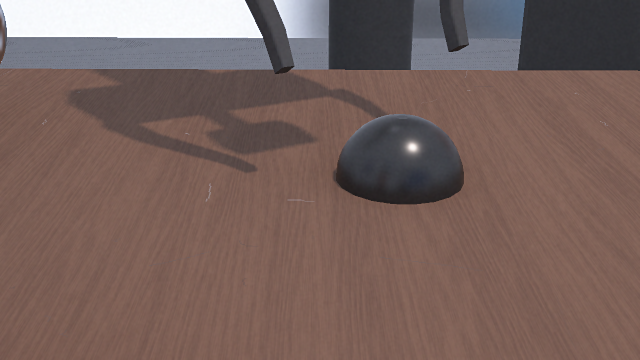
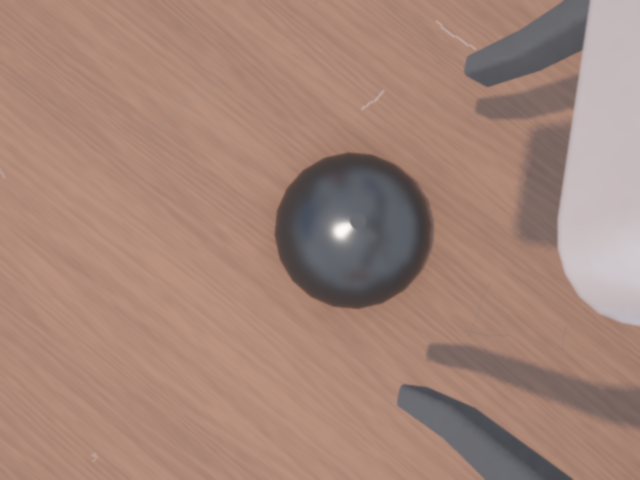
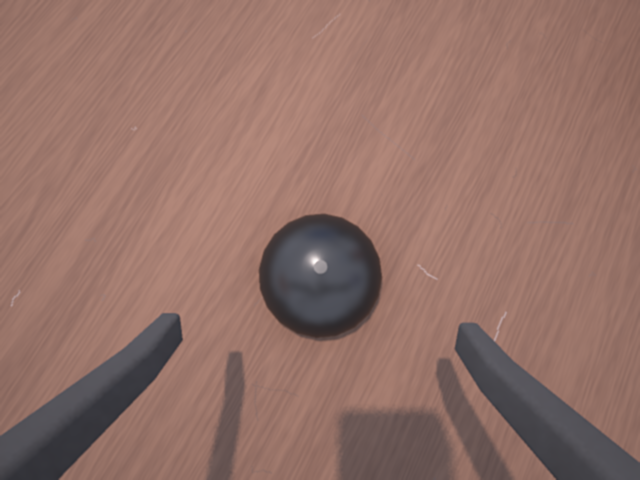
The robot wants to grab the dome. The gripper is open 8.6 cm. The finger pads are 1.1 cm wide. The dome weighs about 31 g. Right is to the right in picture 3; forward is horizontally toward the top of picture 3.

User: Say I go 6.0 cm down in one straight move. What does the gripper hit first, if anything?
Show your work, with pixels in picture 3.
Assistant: Path of the gripper's tip: [318, 332] to [319, 324]
Height above the table: 5.0 cm to -0.9 cm
After 4.8 cm, a finger hits the table at [215, 332].
Answer: The table
